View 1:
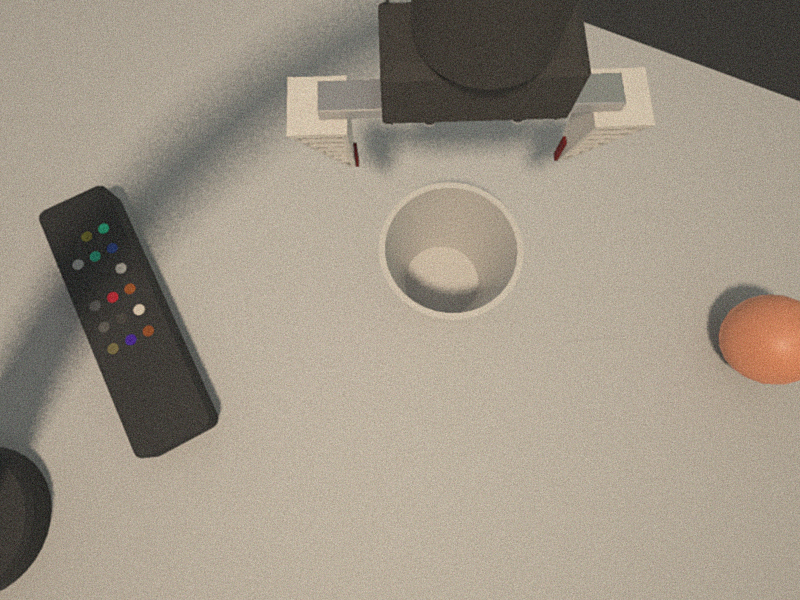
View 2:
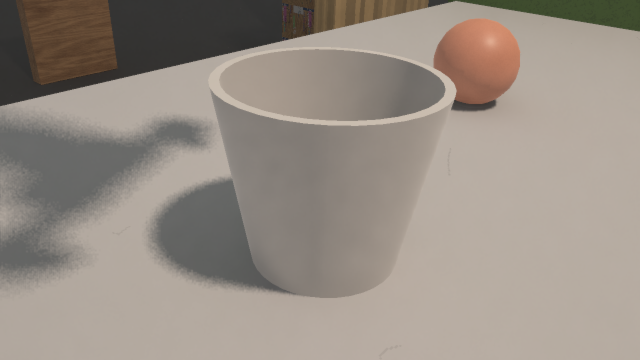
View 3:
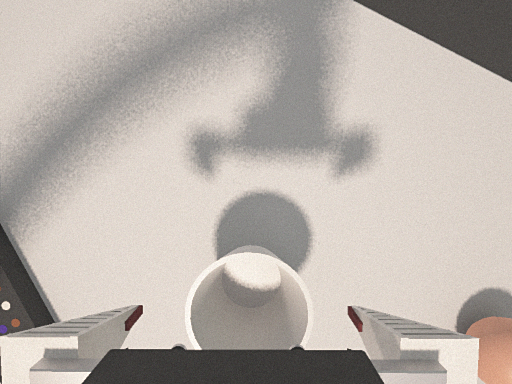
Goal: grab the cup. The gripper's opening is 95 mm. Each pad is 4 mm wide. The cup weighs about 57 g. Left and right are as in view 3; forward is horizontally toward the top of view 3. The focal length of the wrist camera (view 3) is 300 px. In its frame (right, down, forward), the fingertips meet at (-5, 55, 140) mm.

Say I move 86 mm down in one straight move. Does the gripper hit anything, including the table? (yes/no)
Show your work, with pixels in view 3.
Path of the gripper's tip: (245, 309) to (249, 258)
Height above the table: 121 mm to 35 mm
Nothing is in the way.
Answer: no

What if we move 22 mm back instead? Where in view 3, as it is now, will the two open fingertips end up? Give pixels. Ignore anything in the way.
(144, 354) and (346, 355)

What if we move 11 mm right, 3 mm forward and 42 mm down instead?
(187, 273) and (344, 273)
